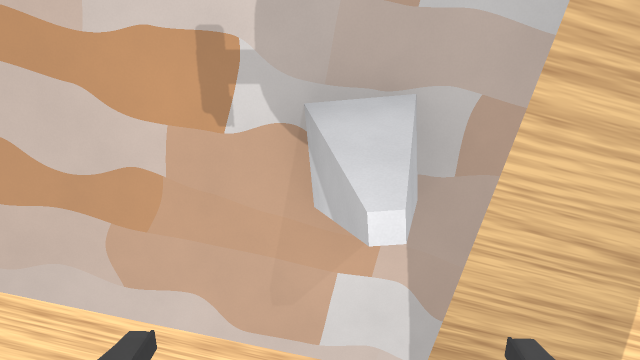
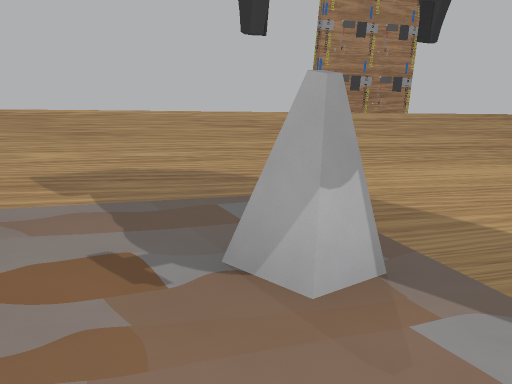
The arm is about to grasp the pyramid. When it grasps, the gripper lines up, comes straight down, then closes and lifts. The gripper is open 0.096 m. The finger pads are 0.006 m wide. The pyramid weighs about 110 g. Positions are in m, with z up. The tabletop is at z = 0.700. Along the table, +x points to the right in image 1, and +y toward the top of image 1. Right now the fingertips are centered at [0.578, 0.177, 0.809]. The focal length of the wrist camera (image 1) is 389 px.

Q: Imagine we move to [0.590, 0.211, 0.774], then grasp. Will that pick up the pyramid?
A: Yes

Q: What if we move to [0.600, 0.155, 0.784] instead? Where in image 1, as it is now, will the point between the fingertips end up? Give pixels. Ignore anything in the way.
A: [390, 344]
